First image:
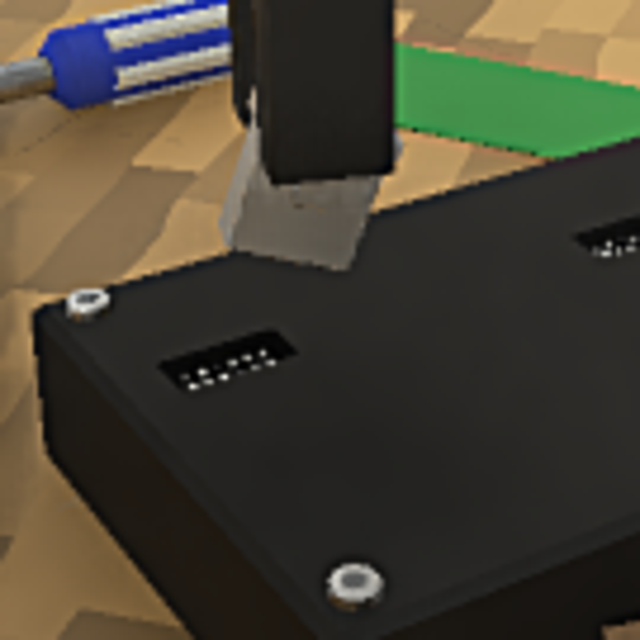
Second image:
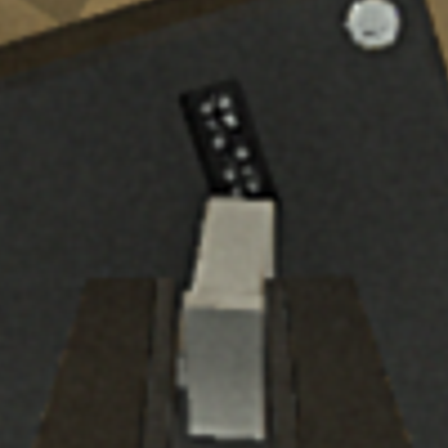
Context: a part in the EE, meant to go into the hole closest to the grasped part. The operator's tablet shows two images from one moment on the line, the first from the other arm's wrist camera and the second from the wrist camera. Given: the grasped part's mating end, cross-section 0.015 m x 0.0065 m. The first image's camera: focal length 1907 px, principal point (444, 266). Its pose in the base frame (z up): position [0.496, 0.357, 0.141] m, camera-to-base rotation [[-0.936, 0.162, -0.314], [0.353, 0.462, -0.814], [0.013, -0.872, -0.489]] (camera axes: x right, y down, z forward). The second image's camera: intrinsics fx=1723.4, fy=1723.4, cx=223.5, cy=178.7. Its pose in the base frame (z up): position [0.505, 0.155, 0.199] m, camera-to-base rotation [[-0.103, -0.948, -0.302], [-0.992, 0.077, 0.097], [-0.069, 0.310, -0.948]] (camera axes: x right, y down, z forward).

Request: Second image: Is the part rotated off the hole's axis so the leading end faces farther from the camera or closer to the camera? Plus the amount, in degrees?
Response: closer, 19.3°

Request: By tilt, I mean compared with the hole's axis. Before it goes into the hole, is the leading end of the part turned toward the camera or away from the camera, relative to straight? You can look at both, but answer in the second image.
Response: toward

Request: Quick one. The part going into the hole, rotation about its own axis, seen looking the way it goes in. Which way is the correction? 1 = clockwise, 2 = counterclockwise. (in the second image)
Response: 2

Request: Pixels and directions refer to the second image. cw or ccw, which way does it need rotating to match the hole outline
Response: ccw

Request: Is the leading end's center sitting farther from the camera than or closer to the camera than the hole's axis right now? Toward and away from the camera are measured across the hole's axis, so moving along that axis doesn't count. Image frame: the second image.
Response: farther

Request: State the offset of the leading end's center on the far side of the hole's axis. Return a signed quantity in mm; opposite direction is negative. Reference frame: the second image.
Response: 6.7
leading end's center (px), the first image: (282, 247)
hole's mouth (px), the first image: (228, 358)
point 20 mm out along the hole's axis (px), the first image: (220, 206)
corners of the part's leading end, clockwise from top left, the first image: (216, 221), (337, 245), (348, 273), (224, 249)
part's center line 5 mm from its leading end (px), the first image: (295, 210)
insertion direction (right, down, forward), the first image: [-0.01, 0.87, 0.49]
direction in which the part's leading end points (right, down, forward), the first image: [-0.34, 0.84, 0.42]
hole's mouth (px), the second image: (229, 152)
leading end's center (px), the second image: (242, 256)
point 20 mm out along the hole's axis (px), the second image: (215, 213)
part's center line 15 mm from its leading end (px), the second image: (227, 357)
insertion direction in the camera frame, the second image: [0.07, -0.31, 0.95]
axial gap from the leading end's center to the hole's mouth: 12.7 mm
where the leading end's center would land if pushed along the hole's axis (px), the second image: (249, 215)
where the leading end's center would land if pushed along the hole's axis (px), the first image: (285, 341)

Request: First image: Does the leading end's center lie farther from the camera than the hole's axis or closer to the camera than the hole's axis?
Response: farther

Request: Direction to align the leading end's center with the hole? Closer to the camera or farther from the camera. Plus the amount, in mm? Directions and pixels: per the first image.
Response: closer, 3.2 mm
